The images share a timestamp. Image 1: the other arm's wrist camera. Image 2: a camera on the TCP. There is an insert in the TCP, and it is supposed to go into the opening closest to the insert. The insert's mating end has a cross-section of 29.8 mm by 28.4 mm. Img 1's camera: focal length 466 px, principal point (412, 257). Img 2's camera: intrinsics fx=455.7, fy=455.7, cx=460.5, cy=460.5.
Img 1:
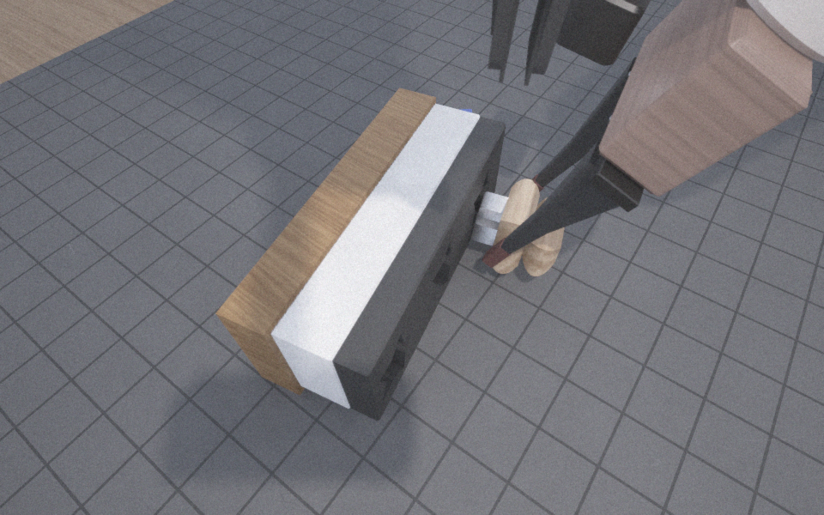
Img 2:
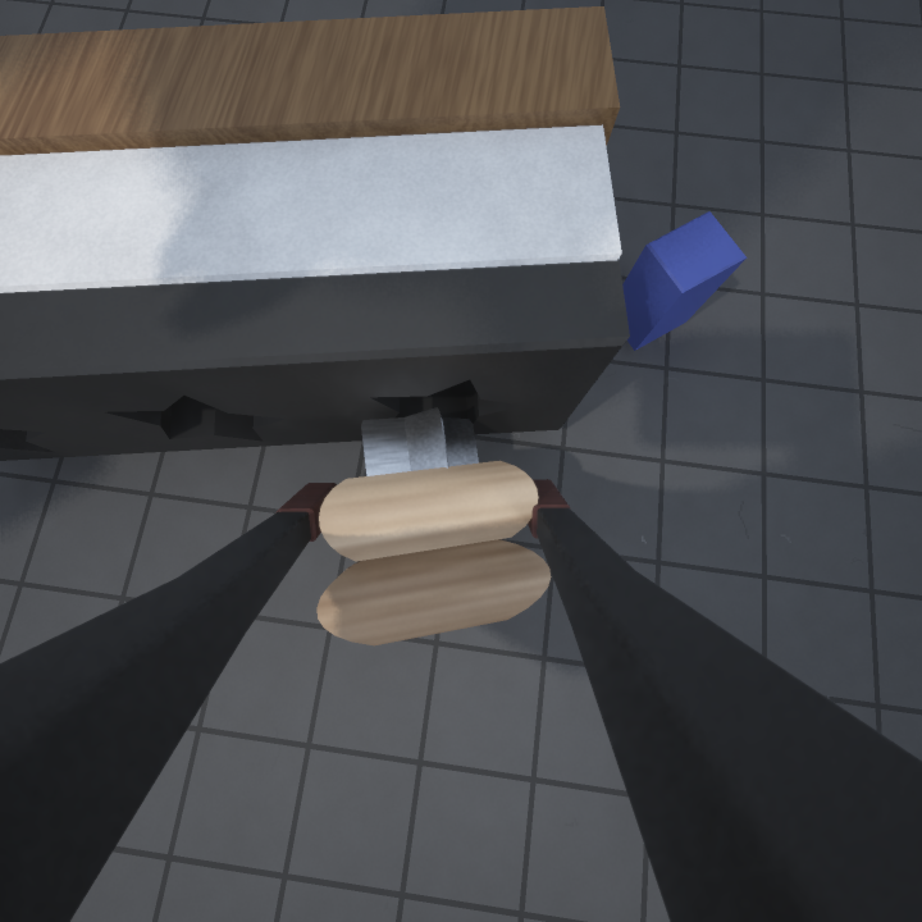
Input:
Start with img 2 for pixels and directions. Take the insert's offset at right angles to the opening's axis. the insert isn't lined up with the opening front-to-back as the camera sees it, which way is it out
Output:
back, away from the camera
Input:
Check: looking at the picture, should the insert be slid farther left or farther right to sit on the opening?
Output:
Farther right
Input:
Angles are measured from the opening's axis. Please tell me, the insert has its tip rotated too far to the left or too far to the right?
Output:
Too far to the left.
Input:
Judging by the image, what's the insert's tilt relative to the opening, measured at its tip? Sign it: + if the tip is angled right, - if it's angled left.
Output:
-5°
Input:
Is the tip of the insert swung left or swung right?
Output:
It's swung left.
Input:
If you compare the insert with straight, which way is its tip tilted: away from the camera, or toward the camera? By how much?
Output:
Toward the camera, 3 degrees
